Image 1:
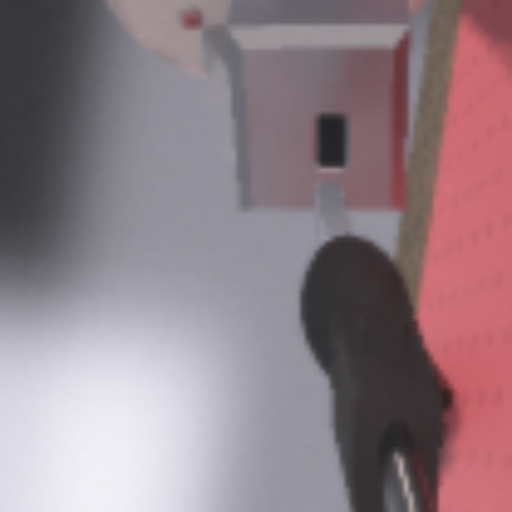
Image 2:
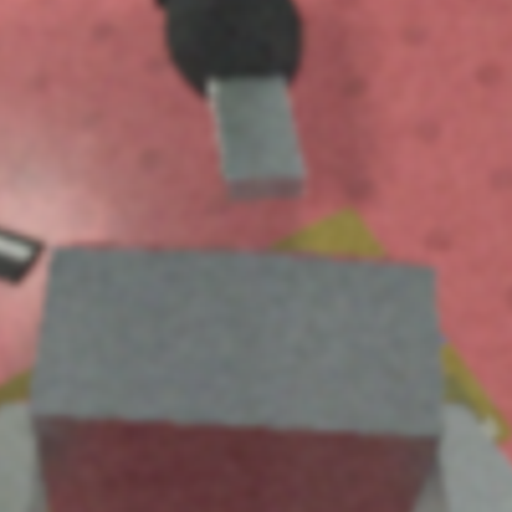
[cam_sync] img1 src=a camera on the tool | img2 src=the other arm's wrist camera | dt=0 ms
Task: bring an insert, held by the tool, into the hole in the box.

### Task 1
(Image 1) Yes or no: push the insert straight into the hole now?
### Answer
No. Tilt the insert's rear end 9° to the left and 9° away from the viewer, pivoting on its leading end. Then push it straight in.
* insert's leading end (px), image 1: (327, 207)
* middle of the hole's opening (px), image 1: (331, 142)
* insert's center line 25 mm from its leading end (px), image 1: (353, 300)
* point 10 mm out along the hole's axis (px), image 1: (329, 180)
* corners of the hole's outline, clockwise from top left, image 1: (314, 116), (346, 116), (347, 168), (316, 168)
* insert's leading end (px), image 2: (265, 189)
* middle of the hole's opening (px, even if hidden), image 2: (259, 323)
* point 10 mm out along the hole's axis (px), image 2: (261, 238)
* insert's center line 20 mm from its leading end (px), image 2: (241, 70)
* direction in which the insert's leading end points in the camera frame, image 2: [0.07, 0.84, -0.55]
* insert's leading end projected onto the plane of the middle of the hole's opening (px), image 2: (261, 322)
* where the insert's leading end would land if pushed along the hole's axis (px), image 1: (330, 144)
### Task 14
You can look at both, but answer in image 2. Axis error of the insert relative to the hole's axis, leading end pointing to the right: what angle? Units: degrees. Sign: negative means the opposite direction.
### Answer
8
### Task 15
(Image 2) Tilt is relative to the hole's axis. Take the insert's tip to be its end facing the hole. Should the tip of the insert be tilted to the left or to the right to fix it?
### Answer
The tip should be tilted to the left.
